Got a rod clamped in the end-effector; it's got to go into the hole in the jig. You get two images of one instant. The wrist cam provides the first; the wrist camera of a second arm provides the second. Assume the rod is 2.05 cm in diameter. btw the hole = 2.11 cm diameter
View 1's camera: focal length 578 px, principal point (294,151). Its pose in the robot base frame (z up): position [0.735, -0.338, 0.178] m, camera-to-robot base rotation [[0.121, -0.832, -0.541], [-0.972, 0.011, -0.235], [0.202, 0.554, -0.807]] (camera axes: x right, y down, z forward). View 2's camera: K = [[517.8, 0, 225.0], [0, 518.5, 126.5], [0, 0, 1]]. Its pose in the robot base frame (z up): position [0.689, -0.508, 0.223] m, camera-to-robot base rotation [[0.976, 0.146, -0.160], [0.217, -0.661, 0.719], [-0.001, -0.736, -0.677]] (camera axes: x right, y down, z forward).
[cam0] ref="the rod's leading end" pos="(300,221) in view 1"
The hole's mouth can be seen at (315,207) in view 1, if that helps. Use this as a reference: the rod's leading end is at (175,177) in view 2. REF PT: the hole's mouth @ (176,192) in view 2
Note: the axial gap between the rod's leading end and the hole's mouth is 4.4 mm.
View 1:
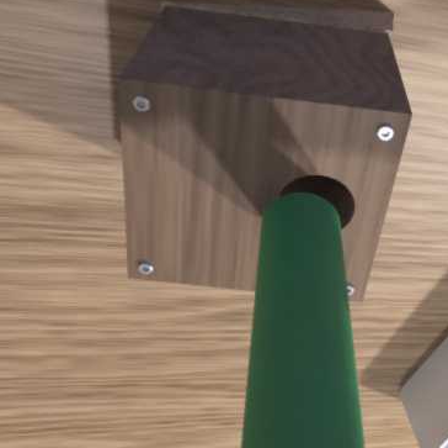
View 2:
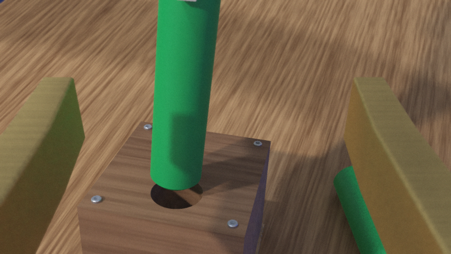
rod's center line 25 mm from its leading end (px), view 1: (301,287)
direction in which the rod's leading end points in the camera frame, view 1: [0.00, -0.48, 0.88]
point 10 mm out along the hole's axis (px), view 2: (176,172)
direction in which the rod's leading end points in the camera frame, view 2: [-0.11, 0.85, 0.52]
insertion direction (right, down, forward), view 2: [-0.05, 0.87, 0.49]
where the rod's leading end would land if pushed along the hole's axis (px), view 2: (175,186)
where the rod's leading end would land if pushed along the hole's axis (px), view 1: (301,210)
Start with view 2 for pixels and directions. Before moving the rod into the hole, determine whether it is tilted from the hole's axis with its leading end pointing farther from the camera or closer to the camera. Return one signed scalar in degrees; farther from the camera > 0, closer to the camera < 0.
2
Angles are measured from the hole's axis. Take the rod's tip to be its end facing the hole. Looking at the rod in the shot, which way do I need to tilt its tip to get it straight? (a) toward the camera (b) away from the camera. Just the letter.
a
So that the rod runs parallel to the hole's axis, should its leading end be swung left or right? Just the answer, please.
right
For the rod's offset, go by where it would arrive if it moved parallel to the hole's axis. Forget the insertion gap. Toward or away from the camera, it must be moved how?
Toward the camera
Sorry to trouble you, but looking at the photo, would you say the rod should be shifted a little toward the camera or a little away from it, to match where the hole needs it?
toward
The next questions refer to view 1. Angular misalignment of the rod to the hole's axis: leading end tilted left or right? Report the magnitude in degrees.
1 degree left
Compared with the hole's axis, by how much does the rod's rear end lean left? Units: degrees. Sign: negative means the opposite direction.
-1
